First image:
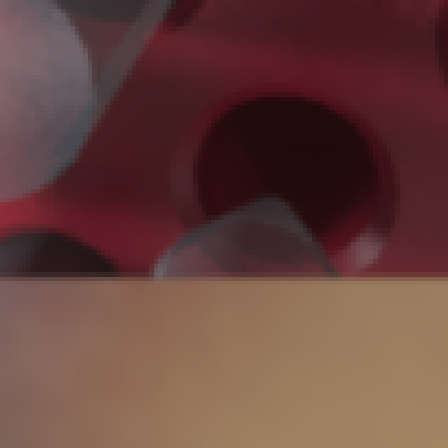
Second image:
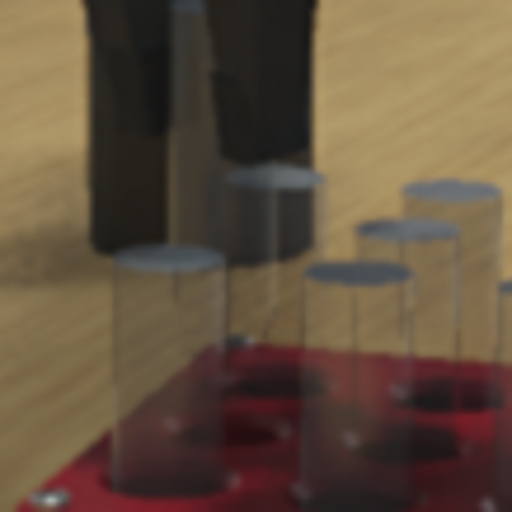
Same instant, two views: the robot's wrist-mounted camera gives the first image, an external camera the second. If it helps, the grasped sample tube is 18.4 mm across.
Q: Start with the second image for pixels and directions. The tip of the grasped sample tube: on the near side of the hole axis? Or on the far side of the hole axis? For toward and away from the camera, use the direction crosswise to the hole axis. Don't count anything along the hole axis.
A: Far side
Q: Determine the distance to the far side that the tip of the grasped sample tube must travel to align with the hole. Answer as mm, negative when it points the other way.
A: -1
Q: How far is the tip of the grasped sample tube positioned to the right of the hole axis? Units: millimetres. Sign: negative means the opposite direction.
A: 0
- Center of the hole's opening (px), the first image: (283, 190)
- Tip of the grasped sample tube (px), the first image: (270, 218)
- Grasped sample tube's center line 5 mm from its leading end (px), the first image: (264, 244)
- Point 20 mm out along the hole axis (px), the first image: (259, 299)
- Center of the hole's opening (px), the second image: (224, 428)
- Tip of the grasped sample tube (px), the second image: (225, 399)
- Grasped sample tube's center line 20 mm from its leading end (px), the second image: (225, 288)
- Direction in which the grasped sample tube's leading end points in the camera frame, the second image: [-0.01, 0.94, 0.34]
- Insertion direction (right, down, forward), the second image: [-0.02, 0.94, 0.34]
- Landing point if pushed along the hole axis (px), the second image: (225, 427)
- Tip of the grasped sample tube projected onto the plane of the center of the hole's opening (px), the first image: (276, 193)
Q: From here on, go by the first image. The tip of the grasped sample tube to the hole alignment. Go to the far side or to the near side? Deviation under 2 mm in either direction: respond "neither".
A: neither
